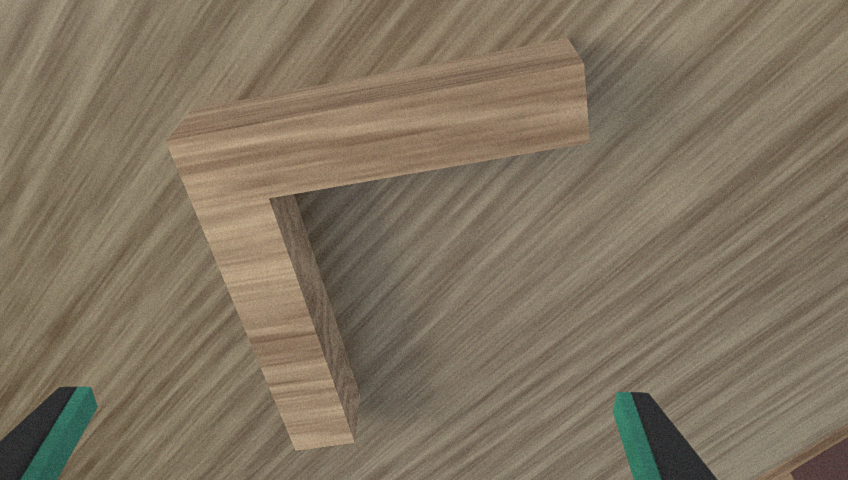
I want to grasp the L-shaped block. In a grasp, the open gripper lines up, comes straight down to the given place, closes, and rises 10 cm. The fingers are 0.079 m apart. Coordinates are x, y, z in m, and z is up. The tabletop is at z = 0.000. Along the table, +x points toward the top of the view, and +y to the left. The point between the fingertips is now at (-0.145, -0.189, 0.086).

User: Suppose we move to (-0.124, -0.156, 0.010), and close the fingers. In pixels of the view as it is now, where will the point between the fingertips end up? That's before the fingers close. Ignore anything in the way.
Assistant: (237, 96)

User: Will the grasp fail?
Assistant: Yes.

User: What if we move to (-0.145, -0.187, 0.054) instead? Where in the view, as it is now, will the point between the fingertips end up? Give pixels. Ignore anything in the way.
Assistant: (359, 278)

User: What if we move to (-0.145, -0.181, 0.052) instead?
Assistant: (333, 273)

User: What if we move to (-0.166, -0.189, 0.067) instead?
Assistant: (369, 408)
